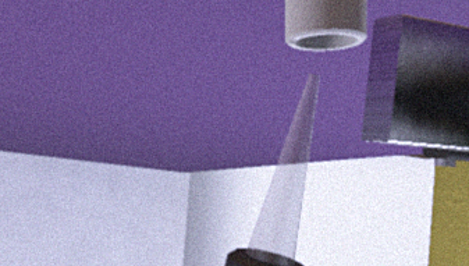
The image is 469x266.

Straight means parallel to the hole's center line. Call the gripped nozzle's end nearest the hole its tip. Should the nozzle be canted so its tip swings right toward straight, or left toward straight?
Left
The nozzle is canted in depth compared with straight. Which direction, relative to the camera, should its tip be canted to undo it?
Away from the camera
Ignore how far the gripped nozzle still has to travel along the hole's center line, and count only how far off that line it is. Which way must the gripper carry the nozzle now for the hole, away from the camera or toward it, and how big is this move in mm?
Toward the camera, 2 mm.
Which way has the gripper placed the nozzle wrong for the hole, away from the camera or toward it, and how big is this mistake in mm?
Away from the camera, 2 mm.
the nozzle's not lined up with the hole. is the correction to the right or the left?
to the right
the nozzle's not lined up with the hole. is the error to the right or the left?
to the left
